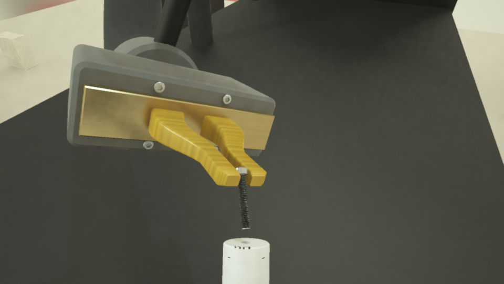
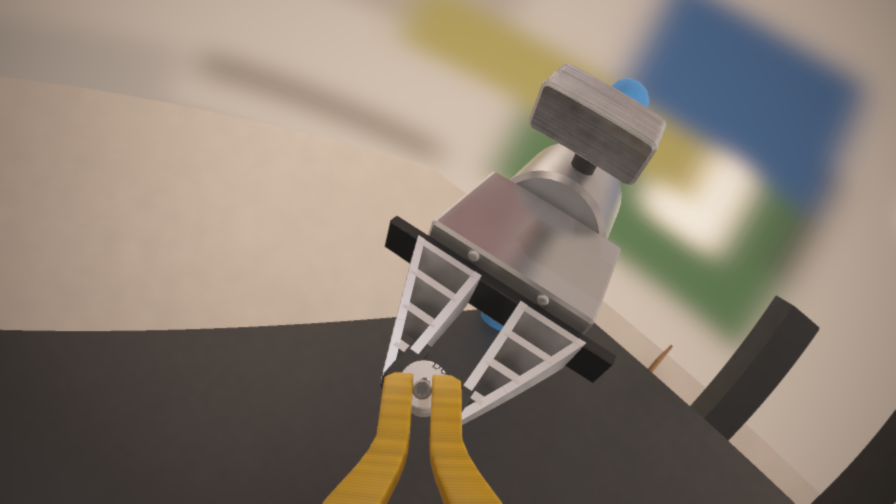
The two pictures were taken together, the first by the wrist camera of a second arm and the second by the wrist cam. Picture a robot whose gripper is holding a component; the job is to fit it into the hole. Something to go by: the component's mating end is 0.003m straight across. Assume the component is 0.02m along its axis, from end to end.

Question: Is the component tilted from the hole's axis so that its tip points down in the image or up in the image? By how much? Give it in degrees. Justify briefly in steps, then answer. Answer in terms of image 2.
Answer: Tip at (424, 382)
10 mm back along its center line: (423, 385)
If it were straight, that would be at (424, 376)
The difference has a component of 9.4 px down in the image
At about 3.77 px/mm, that's 9.4 / 3.77 = 2.5 mm
Its rear end leans asin(2.5 / 10) = 14° that way, so its tip points up in the image
Final answer: up, 14°
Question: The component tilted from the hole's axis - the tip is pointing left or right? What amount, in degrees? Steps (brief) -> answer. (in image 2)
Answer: Tip at (424, 382)
10 mm back along its center line: (423, 385)
If it were straight, that would be at (424, 376)
The difference has a component of 1.3 px left
At about 3.88 px/mm, that's 1.3 / 3.88 = 0.3 mm
Its rear end leans asin(0.3 / 10) = 2° that way, so its tip points right
Final answer: right, 2°
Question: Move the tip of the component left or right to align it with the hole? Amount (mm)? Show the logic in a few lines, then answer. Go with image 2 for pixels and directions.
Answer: Tip at (424, 382), hole at (423, 384)
Gap along the axis ≈ 4.1 mm
Pushed straight in, it lands at (424, 384)
Its miss has a component of 0.8 px right
Scale that way ≈ 3.43 px/mm
Offset = 0.8 / 3.43 = 0.2 mm
Final answer: left, 0.2 mm
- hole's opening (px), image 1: (246, 242)
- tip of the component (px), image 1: (245, 229)
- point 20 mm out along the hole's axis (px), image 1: (247, 178)
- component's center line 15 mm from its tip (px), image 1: (241, 182)
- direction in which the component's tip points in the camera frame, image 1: [0.10, 0.94, -0.34]
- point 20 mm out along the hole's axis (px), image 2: (424, 371)
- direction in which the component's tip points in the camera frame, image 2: [-0.02, 0.22, 0.97]
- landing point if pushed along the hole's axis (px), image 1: (245, 242)
